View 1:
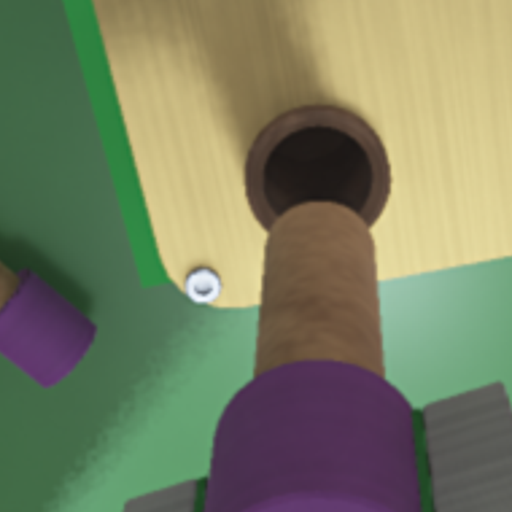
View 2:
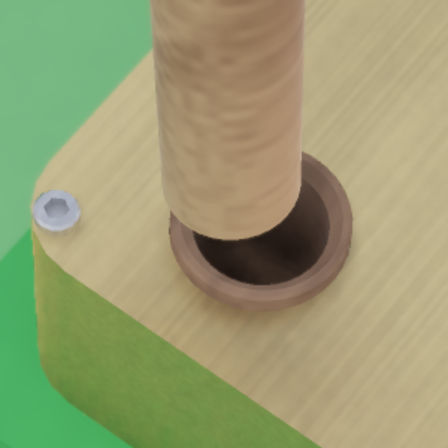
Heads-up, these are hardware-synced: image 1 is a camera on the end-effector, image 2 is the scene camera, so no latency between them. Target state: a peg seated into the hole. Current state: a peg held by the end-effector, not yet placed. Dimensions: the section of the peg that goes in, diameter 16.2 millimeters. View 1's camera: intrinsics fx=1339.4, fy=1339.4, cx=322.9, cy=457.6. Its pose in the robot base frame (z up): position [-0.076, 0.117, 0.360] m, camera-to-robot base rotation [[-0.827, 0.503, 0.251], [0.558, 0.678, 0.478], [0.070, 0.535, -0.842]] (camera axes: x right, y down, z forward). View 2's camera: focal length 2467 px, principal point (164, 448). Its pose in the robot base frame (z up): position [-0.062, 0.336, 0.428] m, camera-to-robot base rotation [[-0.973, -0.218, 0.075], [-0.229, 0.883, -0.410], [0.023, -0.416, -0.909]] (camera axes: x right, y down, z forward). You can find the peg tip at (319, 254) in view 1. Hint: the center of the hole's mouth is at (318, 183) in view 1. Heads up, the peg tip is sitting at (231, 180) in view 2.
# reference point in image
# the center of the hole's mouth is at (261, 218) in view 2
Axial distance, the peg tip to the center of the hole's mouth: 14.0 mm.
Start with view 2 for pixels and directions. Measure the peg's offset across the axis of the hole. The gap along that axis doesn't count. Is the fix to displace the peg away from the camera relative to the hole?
Yes
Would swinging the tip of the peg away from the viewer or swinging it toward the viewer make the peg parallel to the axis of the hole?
away
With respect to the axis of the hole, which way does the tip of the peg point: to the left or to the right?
right
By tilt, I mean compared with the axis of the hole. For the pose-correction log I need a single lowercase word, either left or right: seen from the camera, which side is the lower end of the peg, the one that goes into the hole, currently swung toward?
right
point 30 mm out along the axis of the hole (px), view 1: (333, 265)
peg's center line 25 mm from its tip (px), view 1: (319, 335)
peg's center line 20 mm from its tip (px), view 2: (229, 79)
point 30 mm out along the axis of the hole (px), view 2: (277, 82)
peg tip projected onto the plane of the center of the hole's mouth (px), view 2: (225, 240)
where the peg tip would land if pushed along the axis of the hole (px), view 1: (313, 216)
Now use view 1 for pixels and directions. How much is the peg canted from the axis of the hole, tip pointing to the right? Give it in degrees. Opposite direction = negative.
4.1
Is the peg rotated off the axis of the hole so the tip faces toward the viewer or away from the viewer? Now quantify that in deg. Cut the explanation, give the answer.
toward, 0.2°
